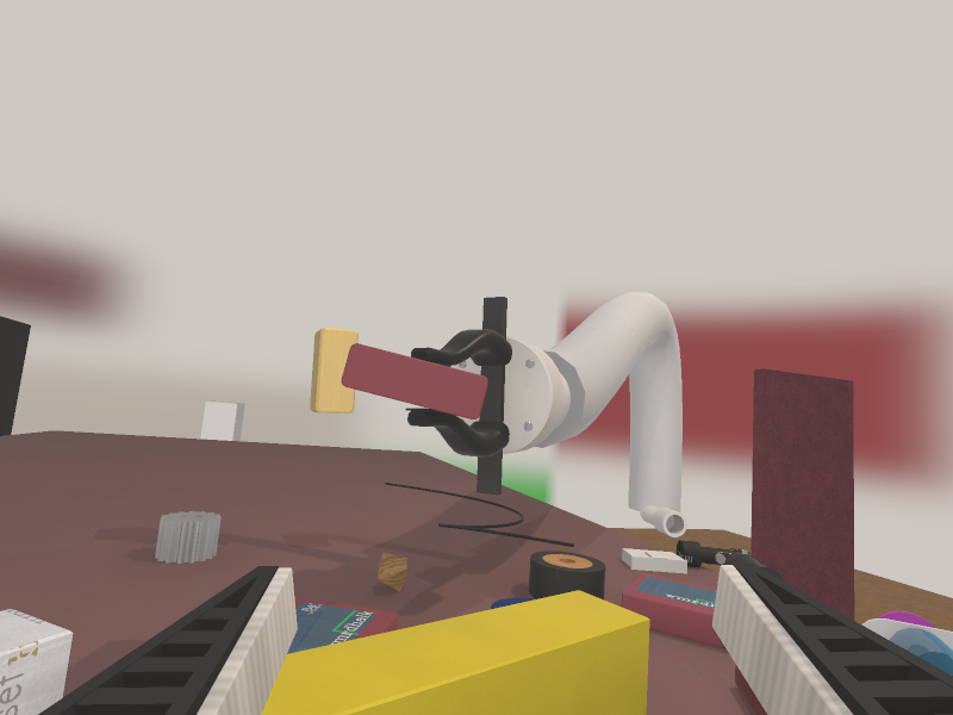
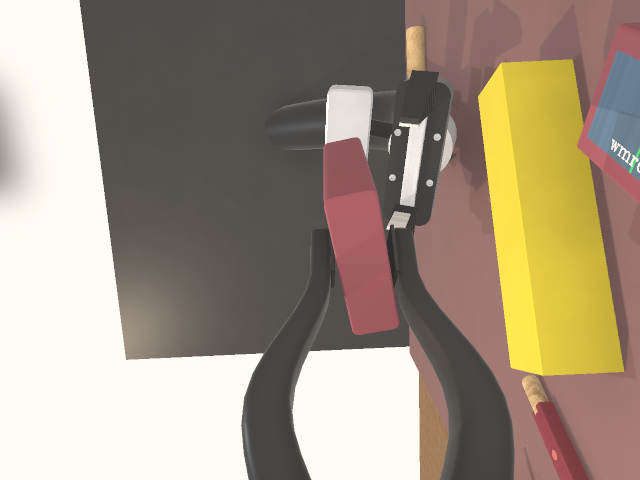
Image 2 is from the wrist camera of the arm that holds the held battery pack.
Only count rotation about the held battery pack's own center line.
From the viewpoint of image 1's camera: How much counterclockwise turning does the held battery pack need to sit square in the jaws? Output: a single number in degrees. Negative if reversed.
12

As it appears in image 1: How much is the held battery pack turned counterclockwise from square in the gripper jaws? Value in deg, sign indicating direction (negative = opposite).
-12

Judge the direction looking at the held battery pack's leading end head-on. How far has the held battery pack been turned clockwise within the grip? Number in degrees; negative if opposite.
12
